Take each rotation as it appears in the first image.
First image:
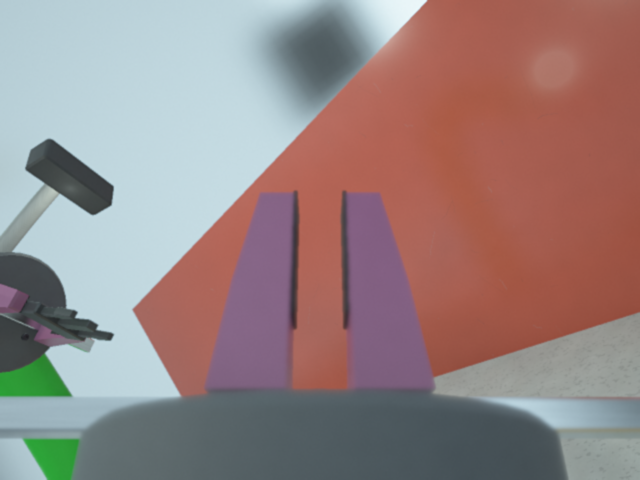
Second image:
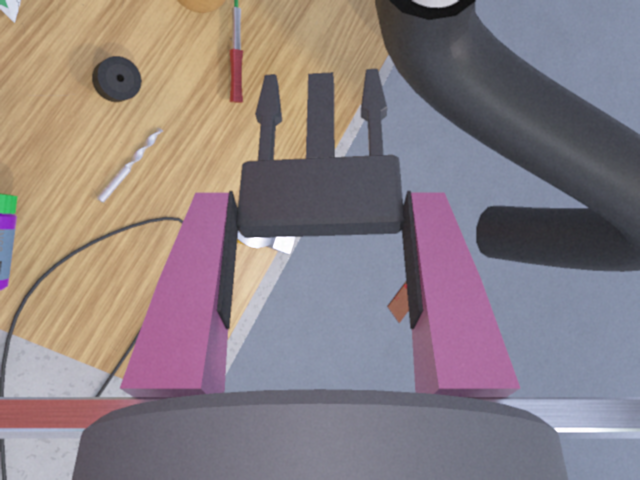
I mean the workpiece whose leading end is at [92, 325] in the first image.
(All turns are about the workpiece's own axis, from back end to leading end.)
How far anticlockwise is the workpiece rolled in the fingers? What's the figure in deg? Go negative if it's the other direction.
-5
